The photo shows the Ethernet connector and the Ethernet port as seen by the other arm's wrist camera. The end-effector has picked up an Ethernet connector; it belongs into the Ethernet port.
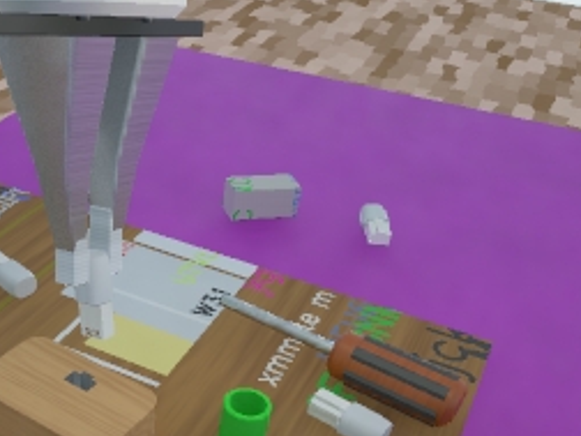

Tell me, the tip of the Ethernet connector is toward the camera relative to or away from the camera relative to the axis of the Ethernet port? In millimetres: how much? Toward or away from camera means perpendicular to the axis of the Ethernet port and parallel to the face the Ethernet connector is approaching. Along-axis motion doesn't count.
Away, 17.6 mm
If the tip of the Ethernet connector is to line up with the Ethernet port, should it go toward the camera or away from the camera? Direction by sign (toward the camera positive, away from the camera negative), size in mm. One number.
17.6
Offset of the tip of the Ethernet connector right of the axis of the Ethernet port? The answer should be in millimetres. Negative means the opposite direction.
6.9
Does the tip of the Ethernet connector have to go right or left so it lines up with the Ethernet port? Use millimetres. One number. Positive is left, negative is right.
6.9
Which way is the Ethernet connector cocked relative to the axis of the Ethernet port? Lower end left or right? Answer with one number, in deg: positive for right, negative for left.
7
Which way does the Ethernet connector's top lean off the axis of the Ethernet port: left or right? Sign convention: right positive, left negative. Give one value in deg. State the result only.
-7
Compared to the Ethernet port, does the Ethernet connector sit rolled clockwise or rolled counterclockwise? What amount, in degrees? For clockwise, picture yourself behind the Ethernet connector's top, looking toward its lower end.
Unclear from this view: probably between 10 degrees clockwise and 18 degrees counterclockwise. A closer look or another angle would help.
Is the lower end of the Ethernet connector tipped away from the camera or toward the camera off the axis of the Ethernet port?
Toward
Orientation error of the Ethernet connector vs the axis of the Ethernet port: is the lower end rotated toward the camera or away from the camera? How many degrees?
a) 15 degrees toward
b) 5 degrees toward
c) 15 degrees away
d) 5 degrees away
a
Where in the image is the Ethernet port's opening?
(80, 381)
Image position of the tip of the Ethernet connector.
(98, 335)
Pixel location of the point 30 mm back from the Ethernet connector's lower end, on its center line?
(90, 262)
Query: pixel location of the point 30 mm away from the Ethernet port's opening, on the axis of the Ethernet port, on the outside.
(80, 318)
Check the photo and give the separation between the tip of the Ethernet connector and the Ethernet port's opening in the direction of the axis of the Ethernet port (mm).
9.3 mm
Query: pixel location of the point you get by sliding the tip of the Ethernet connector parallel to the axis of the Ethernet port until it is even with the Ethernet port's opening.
(98, 353)
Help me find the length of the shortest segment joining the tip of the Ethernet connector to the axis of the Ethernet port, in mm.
18.9 mm
